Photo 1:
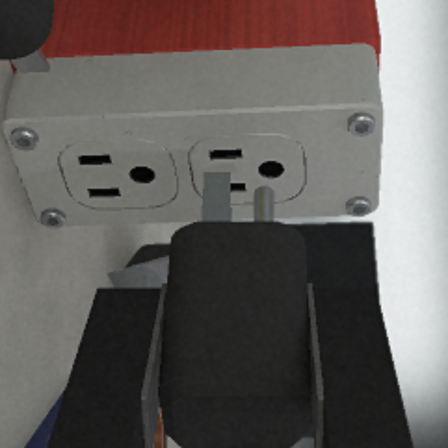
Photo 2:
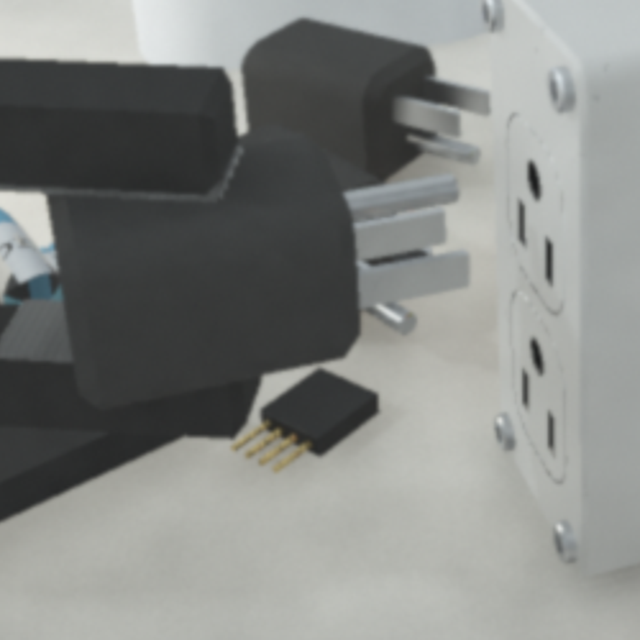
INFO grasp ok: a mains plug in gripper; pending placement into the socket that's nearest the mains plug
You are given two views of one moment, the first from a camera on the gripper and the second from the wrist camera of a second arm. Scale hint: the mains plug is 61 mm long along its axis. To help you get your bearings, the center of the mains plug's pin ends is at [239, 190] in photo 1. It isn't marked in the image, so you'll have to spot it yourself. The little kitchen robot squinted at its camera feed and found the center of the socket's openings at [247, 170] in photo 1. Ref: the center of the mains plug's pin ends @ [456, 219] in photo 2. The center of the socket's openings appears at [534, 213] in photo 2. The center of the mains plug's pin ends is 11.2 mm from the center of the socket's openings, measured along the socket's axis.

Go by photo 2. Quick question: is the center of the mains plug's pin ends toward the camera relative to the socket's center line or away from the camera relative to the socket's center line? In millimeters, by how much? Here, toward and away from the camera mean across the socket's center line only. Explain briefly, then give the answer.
Photo 2: tip at [456, 219], socket at [534, 213]
Photo 1: tip at [239, 190], socket at [247, 170]
Let g be the gap along the axis, d the offset away from photo 2's camera, and s the offset downward in photo 2
s ≈ -1.4 mm
In photo 2 it looks 12.3 mm out along the axis: 0.96 g + 0.29 d = 12.3
In photo 1 it looks 4.9 mm out along the axis: 0.74 g - 0.55 d + 0.39 s = 4.9
Solving: g = 11.2 mm, d = 5.2 mm
So: 5.2 mm away

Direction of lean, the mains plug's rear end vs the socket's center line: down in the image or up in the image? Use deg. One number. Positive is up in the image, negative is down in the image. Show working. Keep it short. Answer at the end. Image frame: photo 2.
Tip at [456, 219]
50 mm back along its center line: [134, 279]
If it were straight, that would be at [134, 279]
The difference has a component of 0.0 px down in the image
At about 6.74 px/mm, that's 0.0 / 6.74 = 0.0 mm
Its rear end leans asin(0.0 / 50) = 0° that way
So: 0

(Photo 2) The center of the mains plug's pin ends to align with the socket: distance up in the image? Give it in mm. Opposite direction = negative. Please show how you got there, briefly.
Tip at [456, 219], socket at [534, 213]
Gap along the axis ≈ 11.2 mm
Pushed straight in, it lands at [523, 206]
Its miss has a component of 9.0 px up in the image
Scale that way ≈ 6.34 px/mm
Offset = 9.0 / 6.34 = 1.4 mm
So: -1.4

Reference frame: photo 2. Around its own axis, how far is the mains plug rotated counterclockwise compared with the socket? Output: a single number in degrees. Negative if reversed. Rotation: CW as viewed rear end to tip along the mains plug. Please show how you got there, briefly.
Across its tip, its midline runs from [455, 174] to [457, 261]
Matched to the socket, that would run from [454, 173] to [458, 263]
So it's rolled about 3° clockwise
So: -3

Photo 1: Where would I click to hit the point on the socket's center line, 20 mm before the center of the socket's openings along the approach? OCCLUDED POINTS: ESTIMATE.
[247, 232]

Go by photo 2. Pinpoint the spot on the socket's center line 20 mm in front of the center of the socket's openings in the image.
[411, 236]

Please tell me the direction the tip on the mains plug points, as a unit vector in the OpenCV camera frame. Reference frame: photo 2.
[0.94, -0.16, 0.29]

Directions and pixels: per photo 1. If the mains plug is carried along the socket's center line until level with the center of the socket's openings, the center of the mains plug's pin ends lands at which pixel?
[240, 156]

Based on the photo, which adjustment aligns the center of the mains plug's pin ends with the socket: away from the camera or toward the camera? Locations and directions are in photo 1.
away
